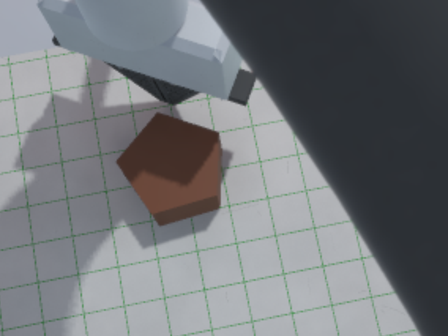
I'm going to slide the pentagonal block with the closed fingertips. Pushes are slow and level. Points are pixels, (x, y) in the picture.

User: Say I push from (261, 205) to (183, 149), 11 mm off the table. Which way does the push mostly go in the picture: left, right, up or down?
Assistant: left

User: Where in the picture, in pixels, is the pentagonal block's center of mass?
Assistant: (175, 170)

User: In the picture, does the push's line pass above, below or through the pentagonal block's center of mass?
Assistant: Above it

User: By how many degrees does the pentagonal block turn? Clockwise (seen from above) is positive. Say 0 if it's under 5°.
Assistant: -29
